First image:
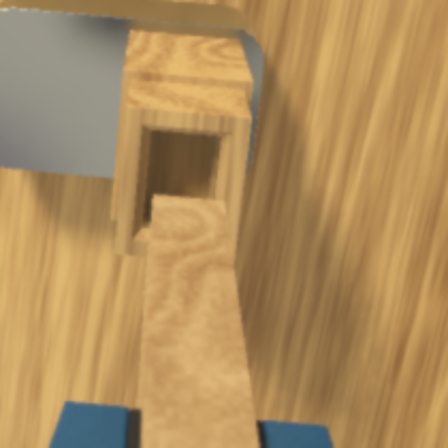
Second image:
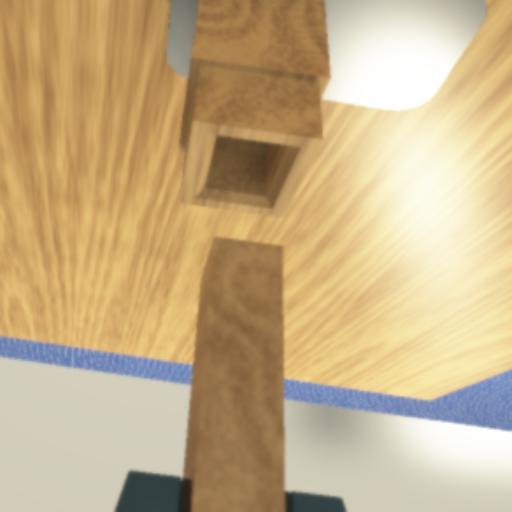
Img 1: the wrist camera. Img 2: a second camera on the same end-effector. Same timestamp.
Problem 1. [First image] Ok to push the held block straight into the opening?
Yes. It's lined up and straight, so slide it straight in.
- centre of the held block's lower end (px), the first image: [183, 249]
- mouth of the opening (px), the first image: [181, 187]
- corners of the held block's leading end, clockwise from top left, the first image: [153, 194], [224, 200], [212, 303], [143, 296]
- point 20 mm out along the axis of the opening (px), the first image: [183, 246]
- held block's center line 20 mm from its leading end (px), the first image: [186, 331]
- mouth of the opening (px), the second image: [243, 174]
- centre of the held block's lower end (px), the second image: [239, 263]
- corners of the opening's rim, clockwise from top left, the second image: [216, 140], [289, 151], [266, 204], [203, 195]
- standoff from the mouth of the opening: 21 mm
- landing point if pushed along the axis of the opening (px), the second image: [243, 174]
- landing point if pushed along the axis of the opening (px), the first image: [181, 188]
